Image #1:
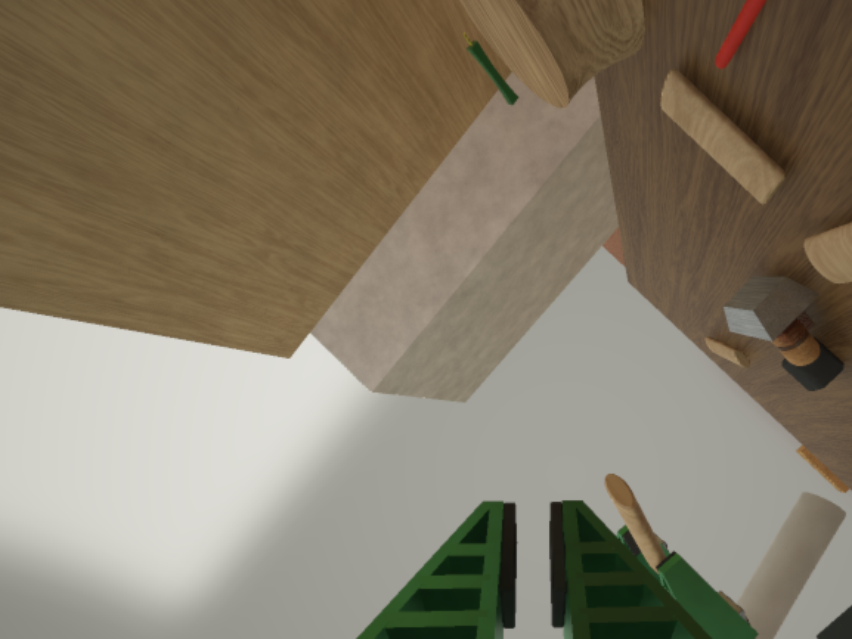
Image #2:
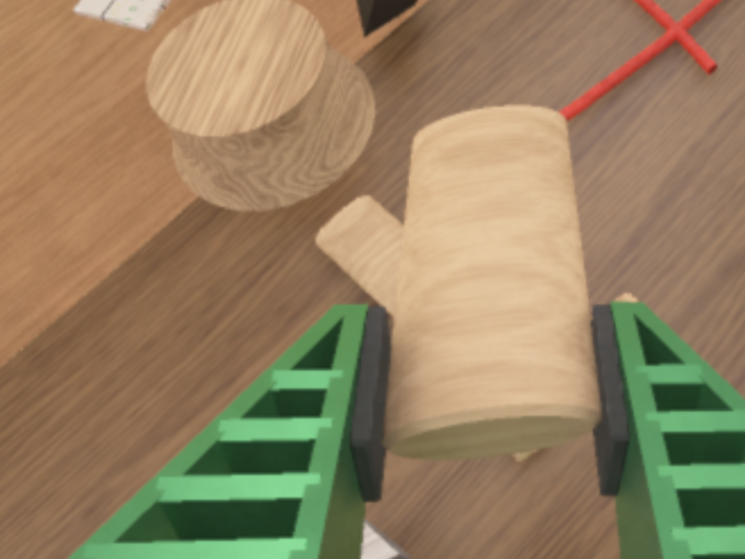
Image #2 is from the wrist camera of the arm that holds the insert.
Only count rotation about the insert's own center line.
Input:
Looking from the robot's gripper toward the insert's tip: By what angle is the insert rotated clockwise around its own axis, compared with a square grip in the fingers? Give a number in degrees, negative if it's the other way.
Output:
-11
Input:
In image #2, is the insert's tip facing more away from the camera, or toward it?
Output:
away
